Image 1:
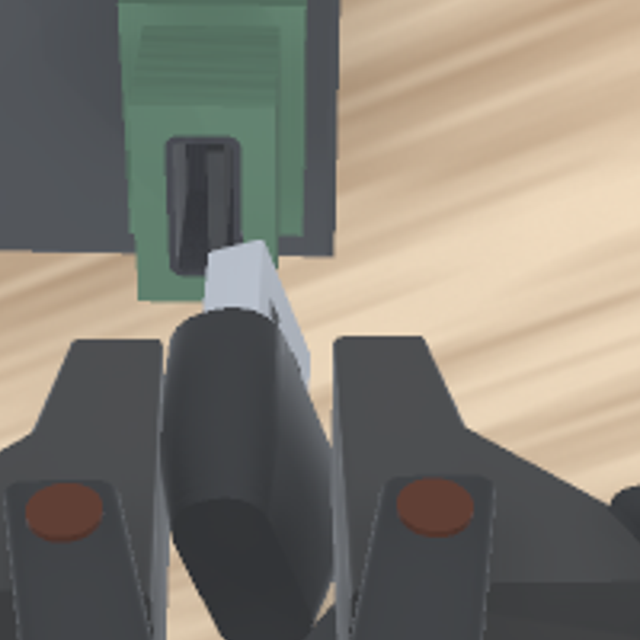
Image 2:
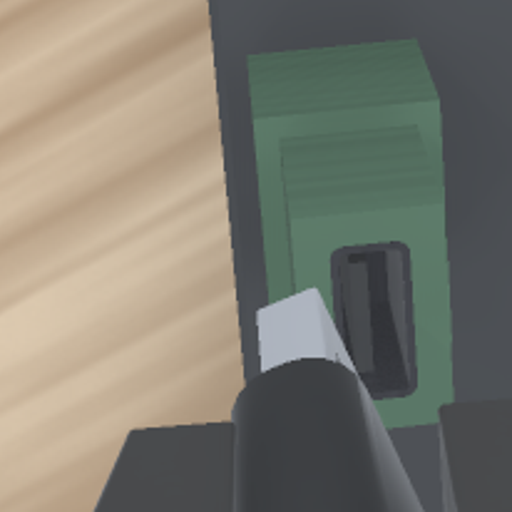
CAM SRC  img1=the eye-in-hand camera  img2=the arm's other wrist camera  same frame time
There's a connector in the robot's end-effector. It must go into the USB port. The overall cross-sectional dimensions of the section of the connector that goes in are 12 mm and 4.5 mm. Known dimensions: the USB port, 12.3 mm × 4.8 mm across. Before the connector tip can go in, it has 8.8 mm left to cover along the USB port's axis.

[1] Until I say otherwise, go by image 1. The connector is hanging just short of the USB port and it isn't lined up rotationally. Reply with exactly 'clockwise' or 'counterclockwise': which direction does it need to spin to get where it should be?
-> clockwise

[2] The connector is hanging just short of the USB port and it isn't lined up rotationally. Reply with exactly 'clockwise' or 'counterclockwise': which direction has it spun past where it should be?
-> counterclockwise

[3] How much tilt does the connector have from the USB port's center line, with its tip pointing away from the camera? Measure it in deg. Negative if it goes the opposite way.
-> -1

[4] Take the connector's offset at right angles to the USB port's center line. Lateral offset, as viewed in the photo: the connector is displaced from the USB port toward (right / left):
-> Right

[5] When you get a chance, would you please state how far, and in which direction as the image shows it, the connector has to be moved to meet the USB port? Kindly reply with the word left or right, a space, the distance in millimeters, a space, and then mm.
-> left 5.1 mm

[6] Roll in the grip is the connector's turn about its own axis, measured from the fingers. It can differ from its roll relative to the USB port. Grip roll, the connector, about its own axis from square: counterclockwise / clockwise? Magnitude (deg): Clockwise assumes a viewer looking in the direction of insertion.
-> counterclockwise, 18°

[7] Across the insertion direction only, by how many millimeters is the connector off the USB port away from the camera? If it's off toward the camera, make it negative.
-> +2.6 mm
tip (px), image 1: (260, 303)
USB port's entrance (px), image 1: (204, 207)
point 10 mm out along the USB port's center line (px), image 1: (196, 280)
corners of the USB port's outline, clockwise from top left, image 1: (172, 142), (232, 143), (234, 270), (177, 269)
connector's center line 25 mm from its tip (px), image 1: (246, 529)
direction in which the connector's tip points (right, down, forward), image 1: [0.03, -0.60, 0.80]
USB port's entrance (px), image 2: (374, 322)
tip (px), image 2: (318, 366)
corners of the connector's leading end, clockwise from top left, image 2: (255, 309), (315, 284), (380, 421), (321, 445)
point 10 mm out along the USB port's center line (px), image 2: (392, 406)
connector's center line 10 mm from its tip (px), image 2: (332, 460)
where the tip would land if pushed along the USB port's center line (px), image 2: (308, 295)
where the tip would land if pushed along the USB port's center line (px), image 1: (264, 239)

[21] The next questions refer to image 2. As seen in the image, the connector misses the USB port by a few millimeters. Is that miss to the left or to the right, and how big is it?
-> To the left, 4.5 mm

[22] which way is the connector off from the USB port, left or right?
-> left
